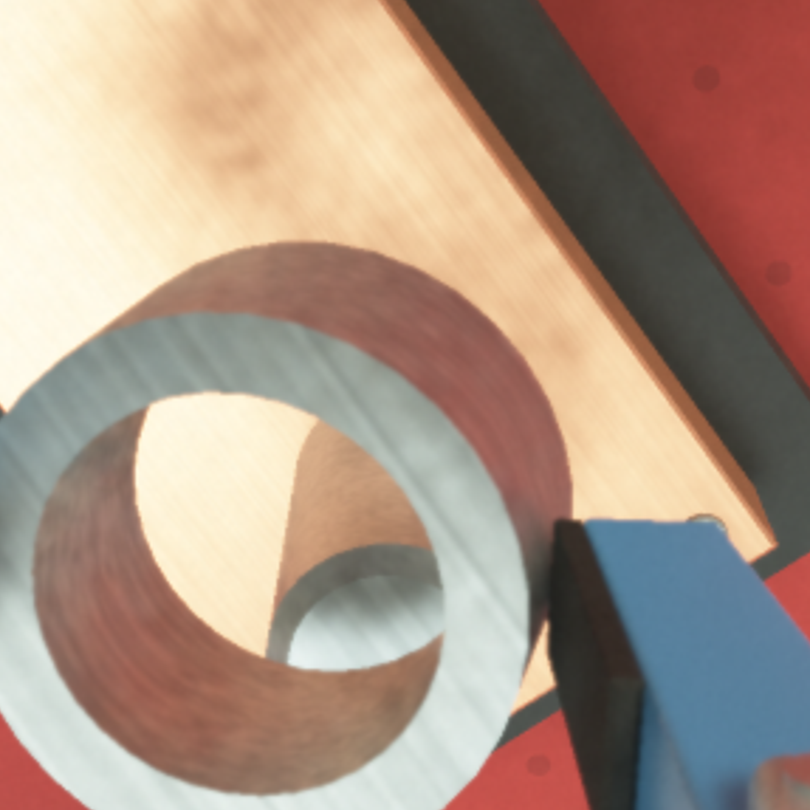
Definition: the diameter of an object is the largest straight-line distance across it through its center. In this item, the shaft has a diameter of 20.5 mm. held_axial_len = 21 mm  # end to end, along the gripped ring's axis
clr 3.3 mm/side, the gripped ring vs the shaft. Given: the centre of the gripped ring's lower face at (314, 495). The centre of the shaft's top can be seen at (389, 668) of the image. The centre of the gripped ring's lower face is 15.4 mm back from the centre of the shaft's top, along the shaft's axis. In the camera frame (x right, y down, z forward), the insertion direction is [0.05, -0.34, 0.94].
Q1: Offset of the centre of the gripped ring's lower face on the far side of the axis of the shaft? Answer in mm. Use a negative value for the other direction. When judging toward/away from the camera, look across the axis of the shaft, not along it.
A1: -20.3
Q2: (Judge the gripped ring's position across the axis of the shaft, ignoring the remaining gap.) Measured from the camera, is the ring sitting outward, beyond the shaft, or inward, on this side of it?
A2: Inward
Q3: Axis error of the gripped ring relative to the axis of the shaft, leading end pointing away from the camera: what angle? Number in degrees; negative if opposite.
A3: 1
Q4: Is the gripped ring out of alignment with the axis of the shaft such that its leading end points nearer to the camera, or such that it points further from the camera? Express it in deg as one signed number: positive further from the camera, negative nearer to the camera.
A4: 1
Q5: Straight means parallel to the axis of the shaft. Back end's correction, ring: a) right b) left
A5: a
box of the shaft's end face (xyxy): [288, 575, 489, 759]
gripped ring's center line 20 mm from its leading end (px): (239, 593)
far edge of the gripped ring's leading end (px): (296, 730)
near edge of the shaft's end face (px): (397, 576)
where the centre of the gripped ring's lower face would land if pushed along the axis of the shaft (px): (324, 427)
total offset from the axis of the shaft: 21.4 mm
